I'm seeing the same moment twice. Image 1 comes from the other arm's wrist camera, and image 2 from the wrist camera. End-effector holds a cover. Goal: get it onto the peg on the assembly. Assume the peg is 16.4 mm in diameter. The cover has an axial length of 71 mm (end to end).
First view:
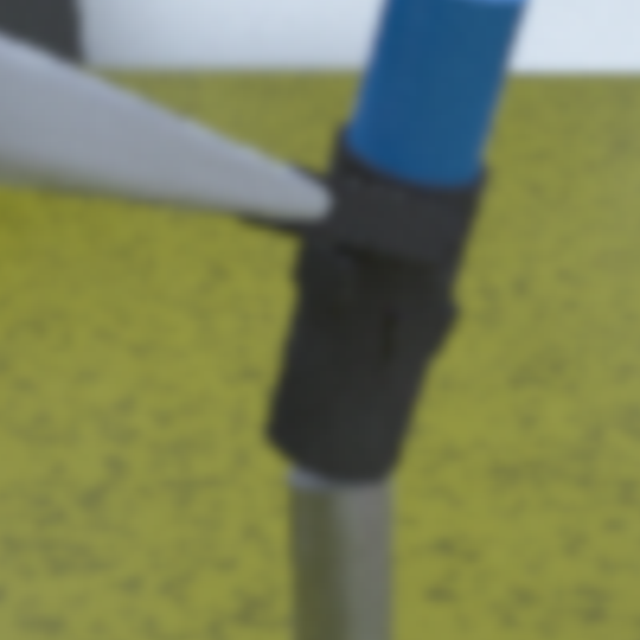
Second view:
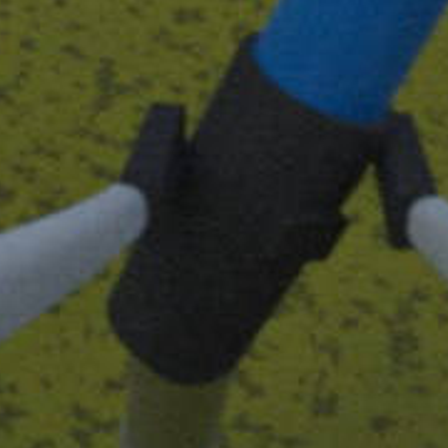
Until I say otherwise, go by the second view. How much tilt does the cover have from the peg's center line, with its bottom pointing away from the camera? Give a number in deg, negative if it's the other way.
-14
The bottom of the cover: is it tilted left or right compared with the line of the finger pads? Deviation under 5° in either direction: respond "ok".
left
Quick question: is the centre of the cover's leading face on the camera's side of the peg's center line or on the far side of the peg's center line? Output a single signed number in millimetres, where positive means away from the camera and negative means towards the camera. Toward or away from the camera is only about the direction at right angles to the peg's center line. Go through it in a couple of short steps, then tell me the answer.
The second view: bottom at [173, 328], peg at [187, 341]
The first view: bottom at [331, 446], peg at [338, 474]
Let g be the gap along the axis, d the offset away from the second view's camera, and s the offset to the right in the second view
s ≈ -2.4 mm
In the second view it looks 1.6 mm out along the axis: 0.57 g + 0.82 d + 0.01 s = 1.6
In the first view it looks 4.3 mm out along the axis: 0.96 g + 0.05 d - 0.29 s = 4.3
Solving: g = 3.8 mm, d = -0.7 mm
Answer: -0.7
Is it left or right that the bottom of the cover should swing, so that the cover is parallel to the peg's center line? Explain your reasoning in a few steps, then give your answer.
Bottom at [173, 328]
50 mm back along its center line: [331, 58]
If it were straight, that would be at [218, 72]
The difference has a component of 112.7 px right
At about 8.38 px/mm, that's 112.7 / 8.38 = 13.4 mm
Its tail end leans asin(13.4 / 50) = 16° that way, so its bottom points left
Answer: right
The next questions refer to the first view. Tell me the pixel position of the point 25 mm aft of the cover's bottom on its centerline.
[372, 297]
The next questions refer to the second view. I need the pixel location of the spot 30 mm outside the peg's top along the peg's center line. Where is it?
[212, 214]
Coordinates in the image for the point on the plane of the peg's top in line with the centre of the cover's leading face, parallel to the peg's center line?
[171, 342]
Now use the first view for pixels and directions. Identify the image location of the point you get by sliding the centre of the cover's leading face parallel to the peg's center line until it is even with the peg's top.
[332, 470]
